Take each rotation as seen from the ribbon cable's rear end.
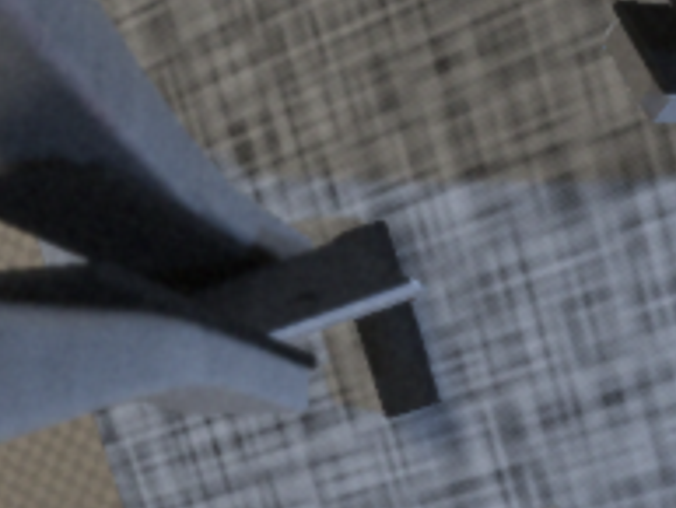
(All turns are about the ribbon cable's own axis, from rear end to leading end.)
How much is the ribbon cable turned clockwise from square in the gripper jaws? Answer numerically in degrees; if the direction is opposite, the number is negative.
-17

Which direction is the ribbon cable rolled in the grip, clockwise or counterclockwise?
counterclockwise
